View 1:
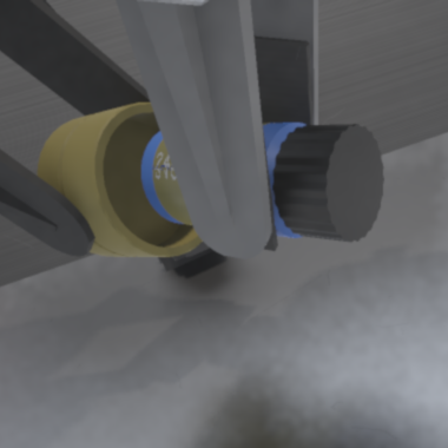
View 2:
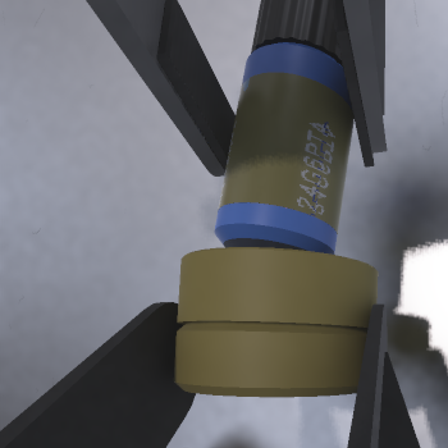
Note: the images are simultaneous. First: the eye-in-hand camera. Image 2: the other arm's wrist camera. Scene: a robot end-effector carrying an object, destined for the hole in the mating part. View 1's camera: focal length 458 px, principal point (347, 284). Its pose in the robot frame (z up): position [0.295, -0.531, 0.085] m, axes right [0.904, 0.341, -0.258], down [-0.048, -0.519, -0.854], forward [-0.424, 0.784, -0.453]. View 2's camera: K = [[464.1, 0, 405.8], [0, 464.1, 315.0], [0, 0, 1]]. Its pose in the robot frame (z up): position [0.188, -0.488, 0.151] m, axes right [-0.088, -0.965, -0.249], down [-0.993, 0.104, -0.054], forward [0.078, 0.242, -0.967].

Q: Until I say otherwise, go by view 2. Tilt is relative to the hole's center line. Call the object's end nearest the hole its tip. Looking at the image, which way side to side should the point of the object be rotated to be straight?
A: Right
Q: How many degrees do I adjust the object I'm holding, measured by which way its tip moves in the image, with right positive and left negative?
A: 6°
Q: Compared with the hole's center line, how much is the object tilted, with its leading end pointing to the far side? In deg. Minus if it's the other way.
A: -3
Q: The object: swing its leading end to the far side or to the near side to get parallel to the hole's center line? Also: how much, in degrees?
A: far side, 3°
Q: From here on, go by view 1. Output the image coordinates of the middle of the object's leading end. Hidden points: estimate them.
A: (178, 175)
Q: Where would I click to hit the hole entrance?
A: (166, 181)
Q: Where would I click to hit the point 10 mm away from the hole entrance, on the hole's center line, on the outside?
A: (194, 178)
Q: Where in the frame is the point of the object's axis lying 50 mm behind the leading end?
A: (350, 184)
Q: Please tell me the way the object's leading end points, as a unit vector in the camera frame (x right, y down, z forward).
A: [-0.86, -0.15, 0.50]
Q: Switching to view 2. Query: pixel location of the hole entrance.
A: (284, 267)
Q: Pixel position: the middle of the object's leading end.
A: (274, 254)
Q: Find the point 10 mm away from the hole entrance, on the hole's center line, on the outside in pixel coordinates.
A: (287, 218)
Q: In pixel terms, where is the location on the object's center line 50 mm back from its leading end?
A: (311, 33)
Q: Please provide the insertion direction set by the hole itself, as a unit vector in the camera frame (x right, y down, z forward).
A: [-0.02, 1.00, -0.08]
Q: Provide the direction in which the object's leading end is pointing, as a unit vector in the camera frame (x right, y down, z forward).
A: [-0.11, 0.98, -0.15]
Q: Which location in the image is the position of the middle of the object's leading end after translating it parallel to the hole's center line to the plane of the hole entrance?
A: (274, 267)
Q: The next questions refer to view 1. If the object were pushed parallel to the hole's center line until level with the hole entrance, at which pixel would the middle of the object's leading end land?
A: (171, 176)
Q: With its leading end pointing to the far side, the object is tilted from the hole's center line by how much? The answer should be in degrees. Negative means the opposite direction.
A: 2
